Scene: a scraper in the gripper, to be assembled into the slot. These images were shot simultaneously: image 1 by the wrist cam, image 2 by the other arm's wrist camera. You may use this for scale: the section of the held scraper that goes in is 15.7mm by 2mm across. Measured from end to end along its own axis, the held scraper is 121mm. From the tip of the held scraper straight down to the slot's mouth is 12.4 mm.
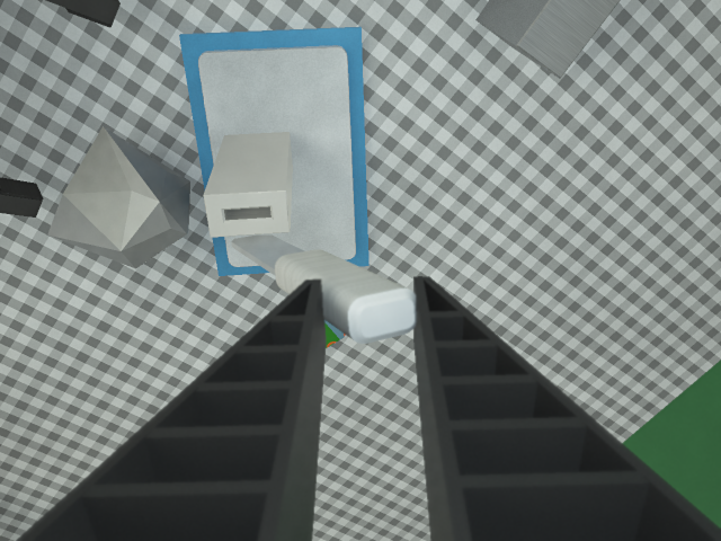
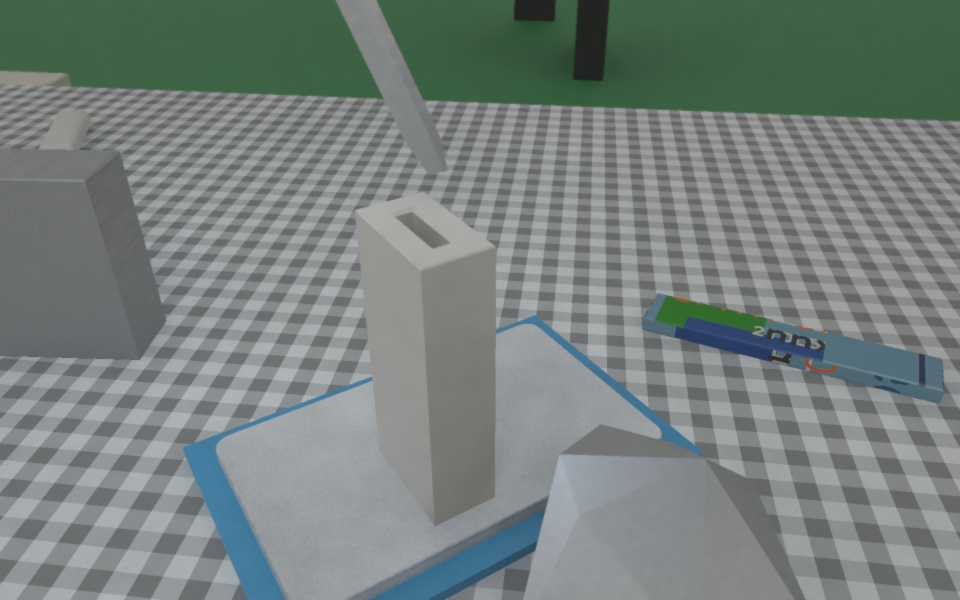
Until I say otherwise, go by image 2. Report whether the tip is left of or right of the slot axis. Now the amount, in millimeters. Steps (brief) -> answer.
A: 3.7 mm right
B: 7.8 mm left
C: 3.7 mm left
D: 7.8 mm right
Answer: Tip at (436, 170), slot at (422, 226)
Gap along the axis ≈ 12.4 mm
Pushed straight in, it lands at (438, 221)
Its miss has a component of 16.7 px right
Scale that way ≈ 4.46 px/mm
Offset = 16.7 / 4.46 = 3.7 mm
Answer: A
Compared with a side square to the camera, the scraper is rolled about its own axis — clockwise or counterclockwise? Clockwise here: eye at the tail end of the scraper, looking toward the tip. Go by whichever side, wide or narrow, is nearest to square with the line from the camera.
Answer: counterclockwise
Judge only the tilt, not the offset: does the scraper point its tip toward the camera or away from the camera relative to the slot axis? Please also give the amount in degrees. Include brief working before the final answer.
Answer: If it were straight, the scraper would be seen about 66° from end-on
It's seen about 79° from end-on
Its tail end leans 79 - 66 = 13° away from the camera, so its tip points toward the camera
Answer: 13 deg toward
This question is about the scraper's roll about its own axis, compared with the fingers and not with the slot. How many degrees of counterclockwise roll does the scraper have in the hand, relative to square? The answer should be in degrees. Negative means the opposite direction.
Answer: +3
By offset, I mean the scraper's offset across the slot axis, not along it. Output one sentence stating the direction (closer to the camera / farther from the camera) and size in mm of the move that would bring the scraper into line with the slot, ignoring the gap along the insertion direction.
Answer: Move it 2.1 mm closer to the camera.
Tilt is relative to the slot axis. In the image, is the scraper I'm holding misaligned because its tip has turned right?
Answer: Yes
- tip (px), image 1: (246, 237)
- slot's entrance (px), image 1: (247, 214)
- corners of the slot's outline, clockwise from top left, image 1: (223, 210), (270, 207), (271, 218), (225, 221)
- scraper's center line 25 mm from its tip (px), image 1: (265, 248)
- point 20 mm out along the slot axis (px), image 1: (243, 236)
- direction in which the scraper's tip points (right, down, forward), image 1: [-0.43, -0.18, 0.88]
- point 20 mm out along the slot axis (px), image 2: (418, 141)
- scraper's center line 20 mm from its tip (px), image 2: (395, 84)
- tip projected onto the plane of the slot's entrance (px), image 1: (249, 224)
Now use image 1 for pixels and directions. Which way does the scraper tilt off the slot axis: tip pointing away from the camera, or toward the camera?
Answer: away
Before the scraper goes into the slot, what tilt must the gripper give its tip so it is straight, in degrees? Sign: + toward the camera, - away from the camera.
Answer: +21°
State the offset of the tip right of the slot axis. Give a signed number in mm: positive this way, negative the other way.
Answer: +1.3
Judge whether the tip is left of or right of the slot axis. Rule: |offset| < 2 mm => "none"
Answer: none
